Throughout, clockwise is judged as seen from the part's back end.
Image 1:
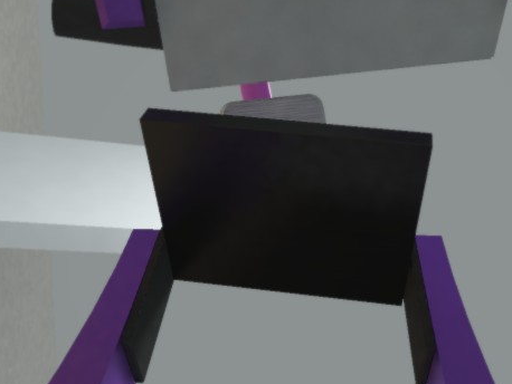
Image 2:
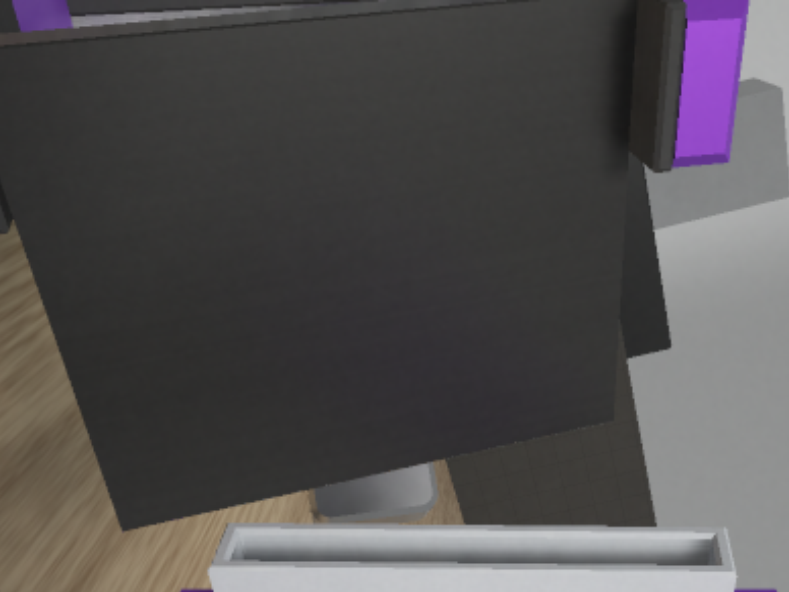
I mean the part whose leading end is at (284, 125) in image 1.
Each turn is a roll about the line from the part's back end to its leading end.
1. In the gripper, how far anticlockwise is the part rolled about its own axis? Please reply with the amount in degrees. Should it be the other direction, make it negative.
7

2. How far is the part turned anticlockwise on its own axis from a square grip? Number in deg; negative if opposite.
7
